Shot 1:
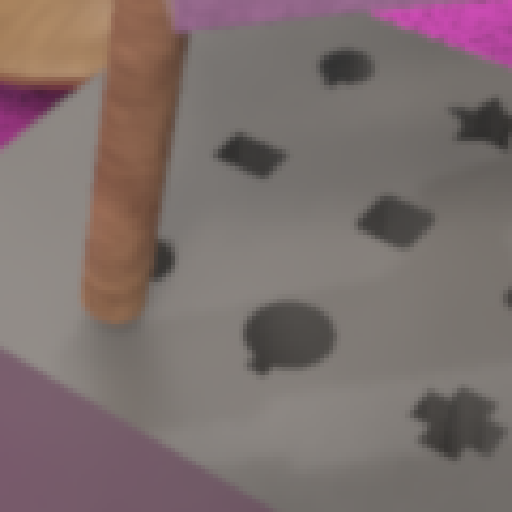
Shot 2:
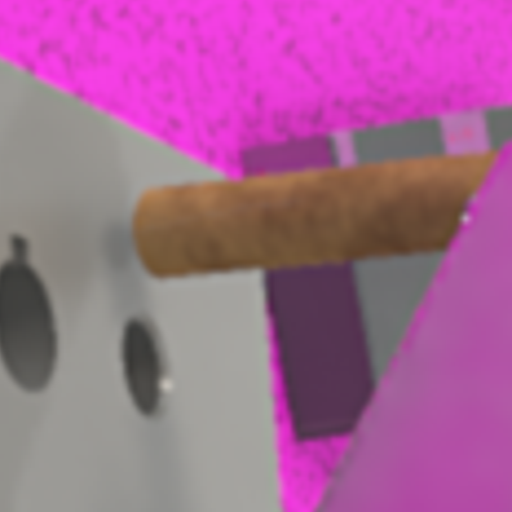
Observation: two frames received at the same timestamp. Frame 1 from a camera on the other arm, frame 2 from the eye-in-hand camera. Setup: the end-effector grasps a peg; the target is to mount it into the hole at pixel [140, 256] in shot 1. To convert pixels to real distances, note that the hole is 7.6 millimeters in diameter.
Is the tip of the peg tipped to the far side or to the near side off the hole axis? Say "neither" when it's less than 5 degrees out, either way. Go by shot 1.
neither
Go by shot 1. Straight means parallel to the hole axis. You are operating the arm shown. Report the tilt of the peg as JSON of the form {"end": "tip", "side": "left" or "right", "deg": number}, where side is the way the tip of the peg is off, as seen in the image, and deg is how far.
{"end": "tip", "side": "left", "deg": 9}
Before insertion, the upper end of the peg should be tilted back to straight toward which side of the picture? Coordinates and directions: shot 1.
Left
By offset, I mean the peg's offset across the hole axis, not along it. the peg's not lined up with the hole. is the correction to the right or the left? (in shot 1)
to the right
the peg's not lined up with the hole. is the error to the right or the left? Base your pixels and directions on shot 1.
to the left
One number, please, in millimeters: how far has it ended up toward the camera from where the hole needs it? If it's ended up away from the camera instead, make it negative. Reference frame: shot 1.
+9 mm
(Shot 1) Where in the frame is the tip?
(113, 298)
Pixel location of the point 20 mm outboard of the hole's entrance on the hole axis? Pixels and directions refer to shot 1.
(132, 115)
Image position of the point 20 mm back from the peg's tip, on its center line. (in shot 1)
(133, 153)
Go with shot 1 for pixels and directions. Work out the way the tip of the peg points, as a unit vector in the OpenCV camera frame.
[-0.10, 0.71, 0.70]
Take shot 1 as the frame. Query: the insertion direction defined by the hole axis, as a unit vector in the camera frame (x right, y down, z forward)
[0.05, 0.72, 0.70]
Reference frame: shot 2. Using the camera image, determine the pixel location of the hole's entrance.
(146, 366)
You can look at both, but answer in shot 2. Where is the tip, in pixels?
(157, 233)
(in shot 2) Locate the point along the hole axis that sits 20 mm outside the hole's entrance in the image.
(392, 326)
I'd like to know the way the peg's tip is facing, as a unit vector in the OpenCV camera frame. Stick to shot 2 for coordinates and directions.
[-0.94, 0.09, 0.32]
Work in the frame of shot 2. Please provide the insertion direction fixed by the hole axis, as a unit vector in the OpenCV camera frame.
[-0.97, 0.16, 0.19]
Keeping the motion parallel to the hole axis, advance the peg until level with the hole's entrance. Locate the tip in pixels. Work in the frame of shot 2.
(116, 240)
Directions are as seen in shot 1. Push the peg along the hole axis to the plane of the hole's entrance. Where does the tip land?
(115, 320)
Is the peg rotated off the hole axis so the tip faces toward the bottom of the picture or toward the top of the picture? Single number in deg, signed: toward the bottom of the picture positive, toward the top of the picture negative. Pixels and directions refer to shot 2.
-4
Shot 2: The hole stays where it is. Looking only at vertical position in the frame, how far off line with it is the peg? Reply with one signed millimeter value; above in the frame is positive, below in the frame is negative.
+10 mm
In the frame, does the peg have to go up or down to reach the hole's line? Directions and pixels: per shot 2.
It has to go down in the frame.
